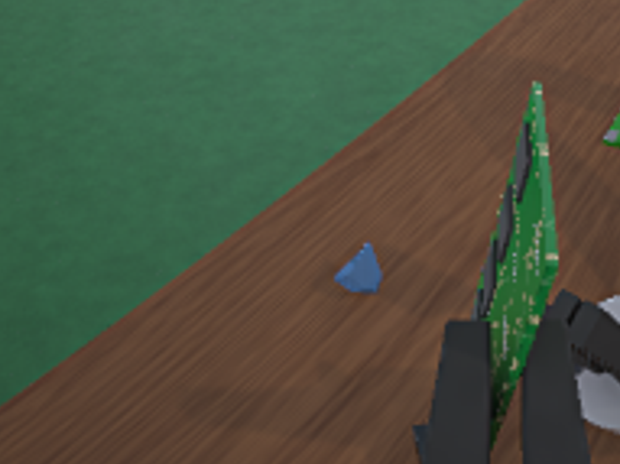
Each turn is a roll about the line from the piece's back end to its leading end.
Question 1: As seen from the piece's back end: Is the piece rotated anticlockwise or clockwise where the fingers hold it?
clockwise
